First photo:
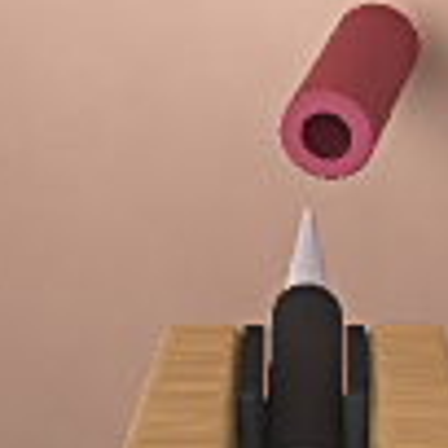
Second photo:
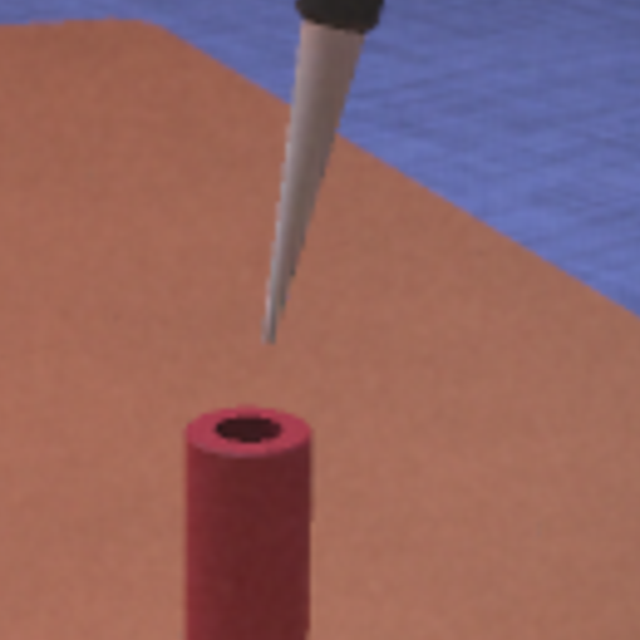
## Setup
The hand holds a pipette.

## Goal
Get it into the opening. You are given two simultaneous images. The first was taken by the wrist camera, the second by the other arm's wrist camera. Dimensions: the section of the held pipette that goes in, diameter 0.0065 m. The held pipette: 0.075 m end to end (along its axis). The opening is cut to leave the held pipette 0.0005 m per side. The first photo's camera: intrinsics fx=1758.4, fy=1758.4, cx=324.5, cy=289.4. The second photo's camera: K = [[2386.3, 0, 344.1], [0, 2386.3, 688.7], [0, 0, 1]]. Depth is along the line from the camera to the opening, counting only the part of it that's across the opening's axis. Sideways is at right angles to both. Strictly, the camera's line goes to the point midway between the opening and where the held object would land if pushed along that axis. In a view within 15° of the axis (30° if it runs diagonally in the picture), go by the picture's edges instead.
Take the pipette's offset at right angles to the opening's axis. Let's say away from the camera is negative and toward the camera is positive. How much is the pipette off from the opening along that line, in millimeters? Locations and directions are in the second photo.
+6 mm

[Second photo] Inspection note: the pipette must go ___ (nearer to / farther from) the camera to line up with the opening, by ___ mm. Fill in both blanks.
Farther from, 6 mm

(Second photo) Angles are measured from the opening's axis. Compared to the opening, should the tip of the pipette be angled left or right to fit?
Right.

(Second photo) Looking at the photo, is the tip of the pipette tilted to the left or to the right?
To the left.

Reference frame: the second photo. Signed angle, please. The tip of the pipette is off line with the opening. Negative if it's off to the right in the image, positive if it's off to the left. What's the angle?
11°

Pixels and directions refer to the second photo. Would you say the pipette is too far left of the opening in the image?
No

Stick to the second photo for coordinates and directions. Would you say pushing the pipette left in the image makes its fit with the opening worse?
No

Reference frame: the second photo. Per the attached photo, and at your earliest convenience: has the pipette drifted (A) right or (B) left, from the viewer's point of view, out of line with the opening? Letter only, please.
A

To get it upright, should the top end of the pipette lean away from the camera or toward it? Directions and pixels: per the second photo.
toward
